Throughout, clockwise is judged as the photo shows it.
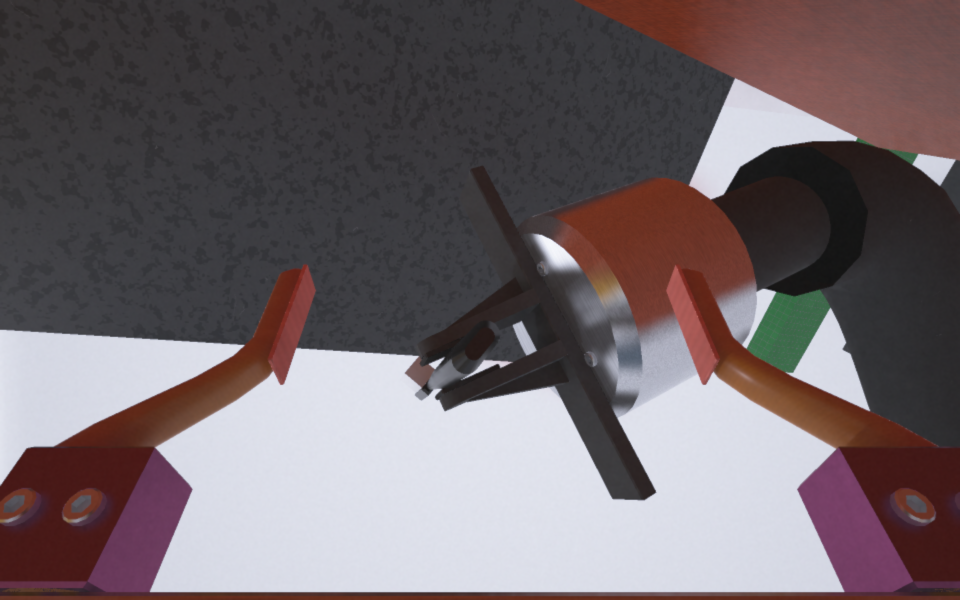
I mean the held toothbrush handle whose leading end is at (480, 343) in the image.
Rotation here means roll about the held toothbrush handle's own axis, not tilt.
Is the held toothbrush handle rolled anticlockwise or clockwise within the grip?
Anticlockwise
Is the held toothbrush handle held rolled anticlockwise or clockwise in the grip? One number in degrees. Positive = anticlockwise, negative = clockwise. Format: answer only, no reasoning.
26.2
